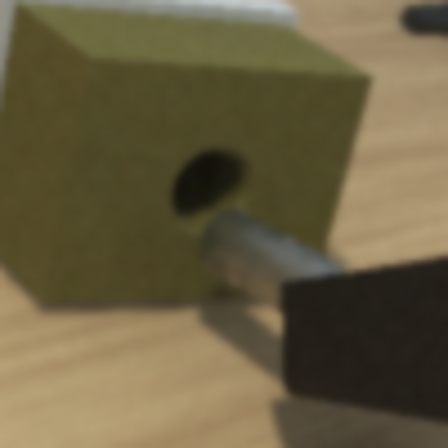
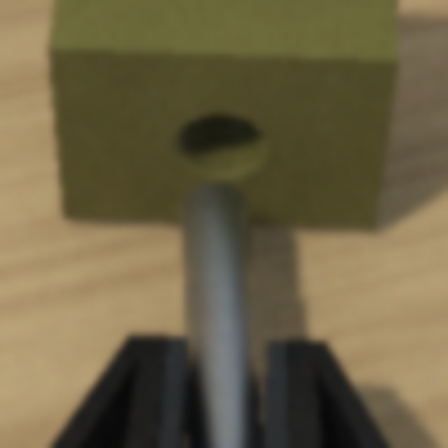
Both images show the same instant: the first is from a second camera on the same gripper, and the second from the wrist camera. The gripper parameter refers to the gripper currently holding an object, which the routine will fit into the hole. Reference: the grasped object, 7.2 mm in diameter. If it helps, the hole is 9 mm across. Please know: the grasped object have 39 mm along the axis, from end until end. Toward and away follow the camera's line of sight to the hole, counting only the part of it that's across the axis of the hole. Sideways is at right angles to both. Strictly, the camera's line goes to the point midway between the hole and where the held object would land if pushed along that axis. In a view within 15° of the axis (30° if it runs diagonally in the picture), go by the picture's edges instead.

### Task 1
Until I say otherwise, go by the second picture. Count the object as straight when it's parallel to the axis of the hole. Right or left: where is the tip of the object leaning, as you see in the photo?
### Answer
left
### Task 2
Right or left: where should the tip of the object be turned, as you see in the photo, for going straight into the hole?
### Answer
right
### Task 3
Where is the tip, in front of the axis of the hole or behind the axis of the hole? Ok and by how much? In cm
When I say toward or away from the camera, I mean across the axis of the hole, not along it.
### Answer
0.34 cm behind
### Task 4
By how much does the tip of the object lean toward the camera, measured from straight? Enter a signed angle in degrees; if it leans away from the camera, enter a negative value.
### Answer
-5°
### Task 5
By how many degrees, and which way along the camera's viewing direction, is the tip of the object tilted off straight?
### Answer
5° away from the camera
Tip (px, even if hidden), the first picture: (220, 237)
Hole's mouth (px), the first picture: (211, 191)
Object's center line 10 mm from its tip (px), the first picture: (275, 269)
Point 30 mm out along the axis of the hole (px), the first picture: (366, 314)
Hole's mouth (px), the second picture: (221, 147)
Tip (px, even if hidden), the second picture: (214, 199)
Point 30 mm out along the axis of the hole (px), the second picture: (210, 380)
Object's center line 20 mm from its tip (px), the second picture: (221, 343)
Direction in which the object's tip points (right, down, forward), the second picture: [-0.05, -0.69, 0.73]
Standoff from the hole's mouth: 0.45 cm
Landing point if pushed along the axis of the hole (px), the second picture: (215, 168)
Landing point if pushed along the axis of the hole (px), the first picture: (200, 220)
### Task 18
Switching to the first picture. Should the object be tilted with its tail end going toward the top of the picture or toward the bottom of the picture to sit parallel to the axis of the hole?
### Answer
Down
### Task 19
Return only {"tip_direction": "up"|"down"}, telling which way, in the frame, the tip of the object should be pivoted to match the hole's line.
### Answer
{"tip_direction": "up"}
